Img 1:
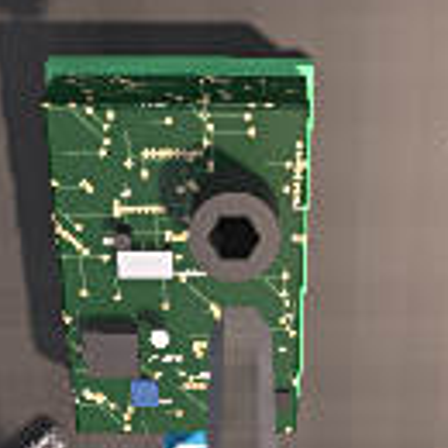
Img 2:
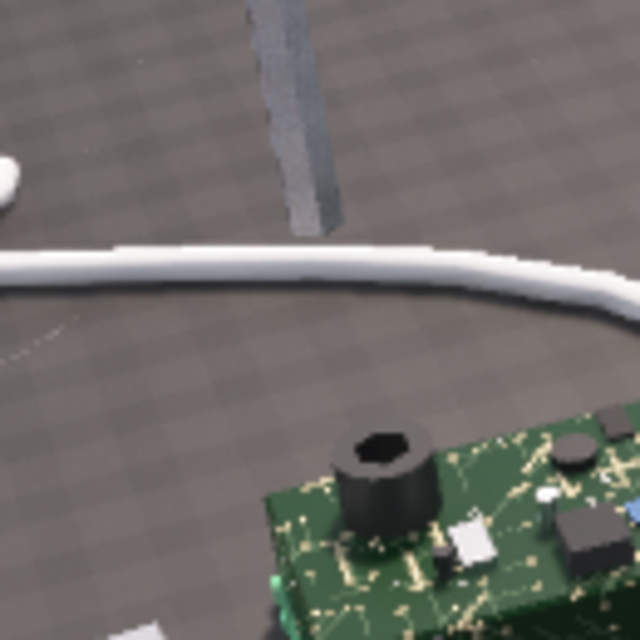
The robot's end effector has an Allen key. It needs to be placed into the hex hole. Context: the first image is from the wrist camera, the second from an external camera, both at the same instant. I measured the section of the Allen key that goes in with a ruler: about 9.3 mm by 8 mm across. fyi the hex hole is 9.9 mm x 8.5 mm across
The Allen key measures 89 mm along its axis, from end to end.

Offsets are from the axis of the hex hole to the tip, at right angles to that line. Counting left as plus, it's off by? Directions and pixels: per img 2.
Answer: 3.9 mm
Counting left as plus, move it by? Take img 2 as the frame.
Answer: -3.9 mm
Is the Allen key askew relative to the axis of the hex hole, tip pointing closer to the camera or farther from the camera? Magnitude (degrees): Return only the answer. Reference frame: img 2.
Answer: 0°
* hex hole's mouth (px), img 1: (234, 238)
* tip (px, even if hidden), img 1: (240, 330)
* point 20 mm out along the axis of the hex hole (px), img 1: (233, 287)
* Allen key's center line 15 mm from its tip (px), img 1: (240, 379)
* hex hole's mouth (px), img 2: (382, 448)
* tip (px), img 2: (317, 225)
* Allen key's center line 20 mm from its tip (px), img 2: (295, 112)
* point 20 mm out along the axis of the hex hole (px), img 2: (364, 345)
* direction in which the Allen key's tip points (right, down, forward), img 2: [0.13, 0.84, 0.53]
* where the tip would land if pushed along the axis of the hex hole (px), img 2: (357, 450)
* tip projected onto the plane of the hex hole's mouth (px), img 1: (240, 217)
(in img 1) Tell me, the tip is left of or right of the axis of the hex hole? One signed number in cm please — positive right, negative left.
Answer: 0.11
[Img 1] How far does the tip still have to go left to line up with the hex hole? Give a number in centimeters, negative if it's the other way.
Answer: 0.11
